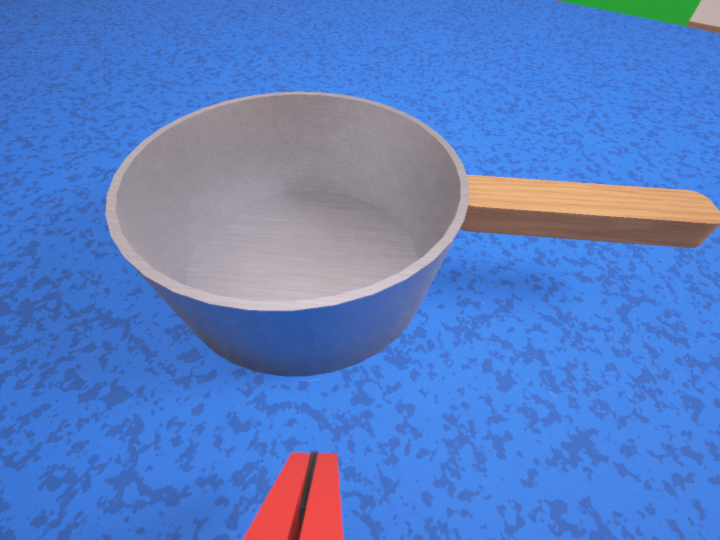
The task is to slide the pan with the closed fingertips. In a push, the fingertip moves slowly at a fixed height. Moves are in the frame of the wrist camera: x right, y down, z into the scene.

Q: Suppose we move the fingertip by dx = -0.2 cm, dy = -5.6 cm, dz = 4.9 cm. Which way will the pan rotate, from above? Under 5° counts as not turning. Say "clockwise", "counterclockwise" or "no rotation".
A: no rotation

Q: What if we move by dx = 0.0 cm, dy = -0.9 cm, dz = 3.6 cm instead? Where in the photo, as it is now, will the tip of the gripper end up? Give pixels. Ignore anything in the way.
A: [325, 395]

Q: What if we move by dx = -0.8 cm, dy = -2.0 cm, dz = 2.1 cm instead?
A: [300, 379]

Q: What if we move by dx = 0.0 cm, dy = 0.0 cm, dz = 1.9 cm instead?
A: [320, 436]
